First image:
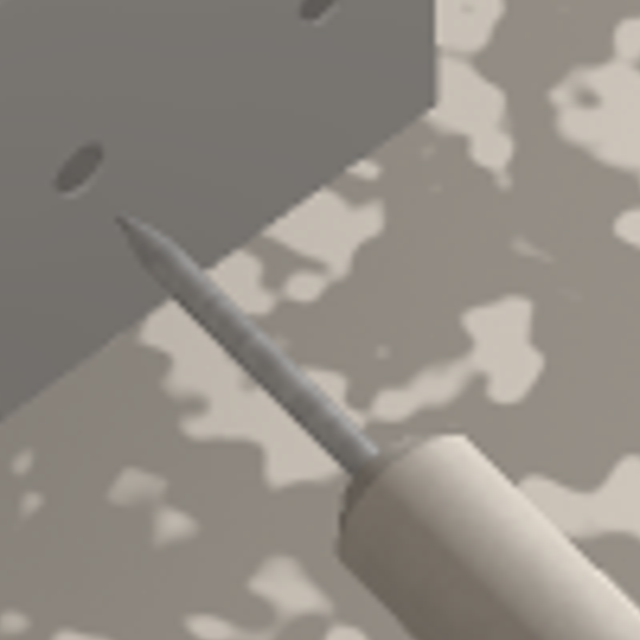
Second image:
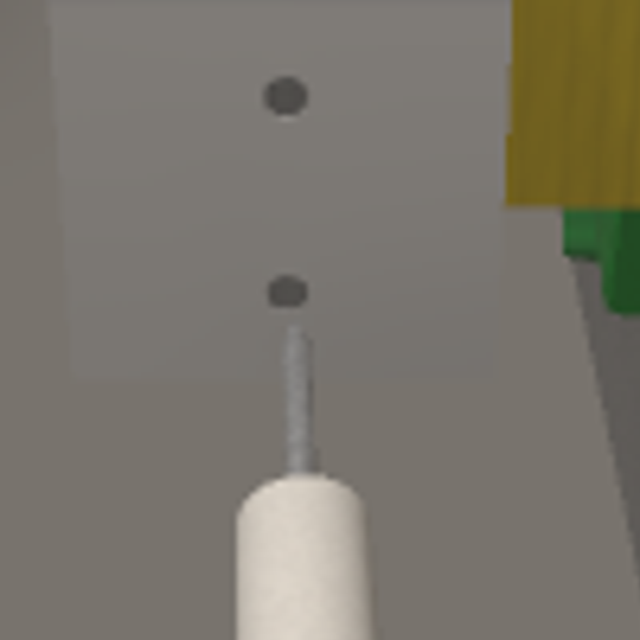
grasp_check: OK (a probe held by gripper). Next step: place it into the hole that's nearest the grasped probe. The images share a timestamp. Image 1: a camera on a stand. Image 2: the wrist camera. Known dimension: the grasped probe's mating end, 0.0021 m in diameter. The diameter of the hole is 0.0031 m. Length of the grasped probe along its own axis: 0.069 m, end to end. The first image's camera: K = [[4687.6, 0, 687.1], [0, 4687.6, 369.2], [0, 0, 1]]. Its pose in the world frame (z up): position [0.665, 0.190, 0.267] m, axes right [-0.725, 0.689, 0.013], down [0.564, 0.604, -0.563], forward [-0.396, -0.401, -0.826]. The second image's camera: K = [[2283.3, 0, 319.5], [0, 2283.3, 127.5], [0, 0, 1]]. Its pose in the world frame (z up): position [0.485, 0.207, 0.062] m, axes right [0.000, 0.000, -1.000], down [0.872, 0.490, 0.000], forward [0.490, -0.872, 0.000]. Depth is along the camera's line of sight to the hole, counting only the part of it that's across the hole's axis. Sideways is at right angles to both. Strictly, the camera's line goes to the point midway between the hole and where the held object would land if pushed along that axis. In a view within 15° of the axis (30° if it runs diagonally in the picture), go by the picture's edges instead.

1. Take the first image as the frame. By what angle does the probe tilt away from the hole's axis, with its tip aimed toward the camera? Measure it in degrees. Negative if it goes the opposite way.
+1

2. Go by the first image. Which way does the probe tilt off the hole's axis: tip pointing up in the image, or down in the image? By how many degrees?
up, 2°

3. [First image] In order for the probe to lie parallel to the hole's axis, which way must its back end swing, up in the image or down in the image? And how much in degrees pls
up, 2°
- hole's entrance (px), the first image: [81, 170]
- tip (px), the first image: [117, 214]
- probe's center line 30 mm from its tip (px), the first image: [482, 580]
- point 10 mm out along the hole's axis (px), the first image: [201, 281]
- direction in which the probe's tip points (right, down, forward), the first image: [-0.67, -0.64, 0.38]
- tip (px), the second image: [295, 320]
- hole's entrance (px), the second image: [287, 295]
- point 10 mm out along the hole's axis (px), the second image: [285, 371]
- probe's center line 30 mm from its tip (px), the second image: [305, 592]
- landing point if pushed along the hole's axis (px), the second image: [295, 297]
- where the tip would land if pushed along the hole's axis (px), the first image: [80, 179]
